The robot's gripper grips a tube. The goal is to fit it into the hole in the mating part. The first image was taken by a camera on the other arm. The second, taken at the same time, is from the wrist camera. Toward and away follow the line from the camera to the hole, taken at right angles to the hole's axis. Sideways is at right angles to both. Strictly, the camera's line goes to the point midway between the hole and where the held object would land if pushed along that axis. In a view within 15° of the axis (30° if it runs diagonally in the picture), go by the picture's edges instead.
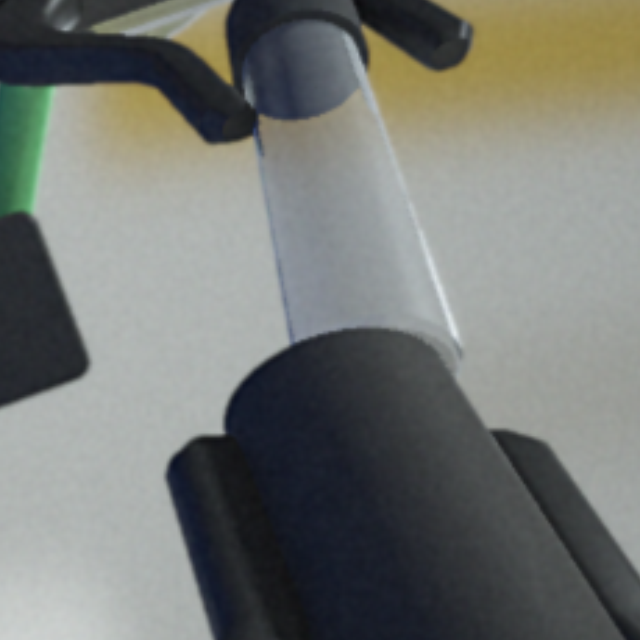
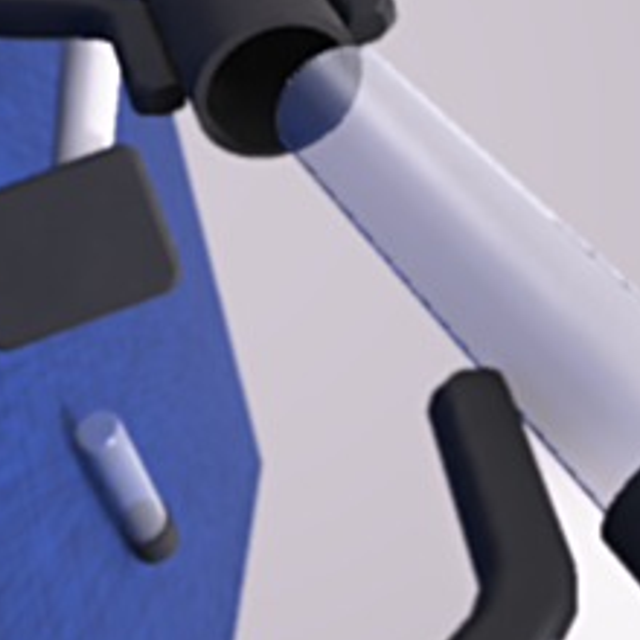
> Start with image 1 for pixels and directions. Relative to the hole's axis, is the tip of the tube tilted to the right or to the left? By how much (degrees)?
11° left
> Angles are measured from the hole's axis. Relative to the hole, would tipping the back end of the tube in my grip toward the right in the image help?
No
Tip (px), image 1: [379, 375]
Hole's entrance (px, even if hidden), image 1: [333, 405]
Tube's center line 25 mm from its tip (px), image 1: [335, 207]
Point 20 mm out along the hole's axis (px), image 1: [264, 267]
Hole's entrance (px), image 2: [278, 90]
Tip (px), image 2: [327, 97]
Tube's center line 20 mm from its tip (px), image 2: [428, 201]
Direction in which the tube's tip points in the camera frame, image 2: [-0.39, -0.57, 0.72]
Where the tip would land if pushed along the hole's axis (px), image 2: [320, 85]
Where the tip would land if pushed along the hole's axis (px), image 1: [389, 394]
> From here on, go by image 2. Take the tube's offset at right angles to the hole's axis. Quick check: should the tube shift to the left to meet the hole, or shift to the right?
It should shift to the left.
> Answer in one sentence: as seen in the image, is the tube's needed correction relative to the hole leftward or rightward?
Its needed correction is leftward.
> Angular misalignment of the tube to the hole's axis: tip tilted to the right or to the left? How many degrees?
10° left
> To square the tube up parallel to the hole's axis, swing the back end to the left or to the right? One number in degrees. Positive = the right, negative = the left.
-10
